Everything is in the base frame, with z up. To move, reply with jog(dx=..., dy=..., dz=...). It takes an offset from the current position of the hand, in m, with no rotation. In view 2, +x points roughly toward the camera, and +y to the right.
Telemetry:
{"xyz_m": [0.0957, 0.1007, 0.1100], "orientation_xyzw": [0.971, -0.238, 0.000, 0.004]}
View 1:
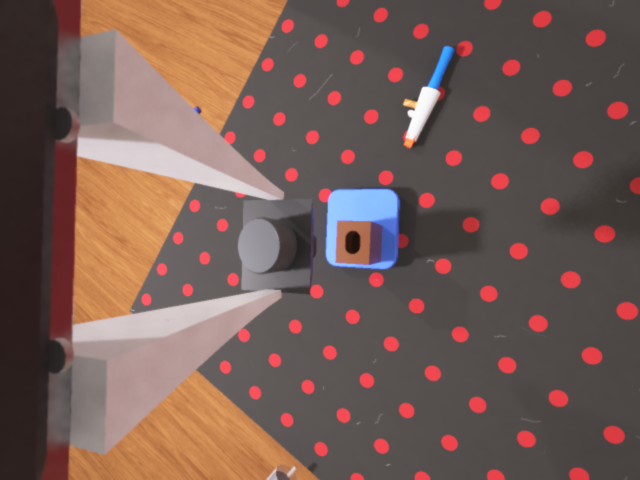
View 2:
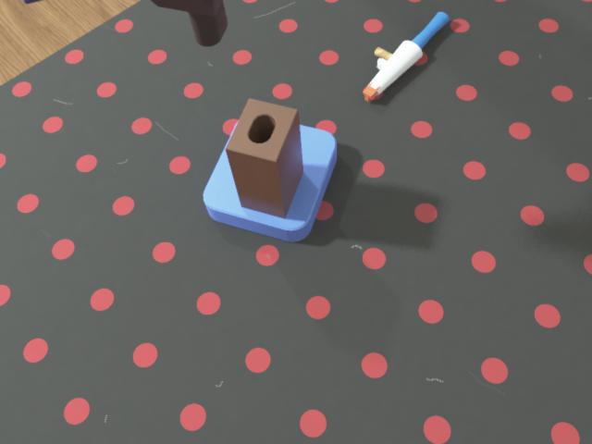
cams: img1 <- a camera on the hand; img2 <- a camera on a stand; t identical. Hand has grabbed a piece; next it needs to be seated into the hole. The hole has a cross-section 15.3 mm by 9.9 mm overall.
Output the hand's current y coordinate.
0.1007 m
